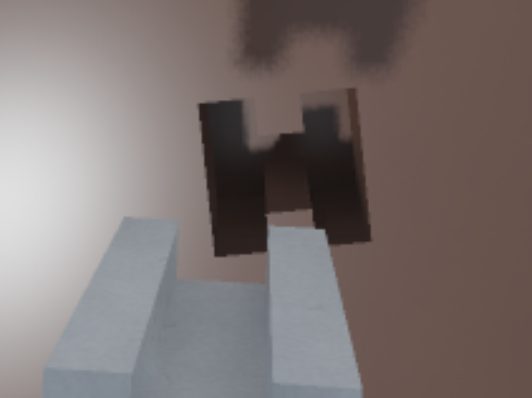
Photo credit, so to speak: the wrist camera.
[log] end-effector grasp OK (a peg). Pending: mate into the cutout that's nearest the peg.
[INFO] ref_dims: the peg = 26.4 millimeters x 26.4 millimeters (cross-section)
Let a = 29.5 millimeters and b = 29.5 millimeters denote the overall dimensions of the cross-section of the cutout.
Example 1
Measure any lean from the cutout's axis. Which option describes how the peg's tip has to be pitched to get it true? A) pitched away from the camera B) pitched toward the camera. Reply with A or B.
B
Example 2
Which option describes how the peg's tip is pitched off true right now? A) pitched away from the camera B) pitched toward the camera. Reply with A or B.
A
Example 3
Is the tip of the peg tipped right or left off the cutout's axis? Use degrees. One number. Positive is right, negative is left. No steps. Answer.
+1
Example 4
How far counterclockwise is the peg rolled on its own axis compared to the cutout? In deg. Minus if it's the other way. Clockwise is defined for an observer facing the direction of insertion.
-9
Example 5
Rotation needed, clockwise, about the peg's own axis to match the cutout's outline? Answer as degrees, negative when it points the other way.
-9
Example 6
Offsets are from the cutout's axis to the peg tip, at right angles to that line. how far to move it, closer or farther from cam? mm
farther, 4.2 mm
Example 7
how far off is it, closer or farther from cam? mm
closer, 4.2 mm
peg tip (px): [218, 328]
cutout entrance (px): [285, 172]
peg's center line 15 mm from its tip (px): [213, 371]
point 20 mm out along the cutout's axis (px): [290, 219]
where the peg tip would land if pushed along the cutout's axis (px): [224, 153]
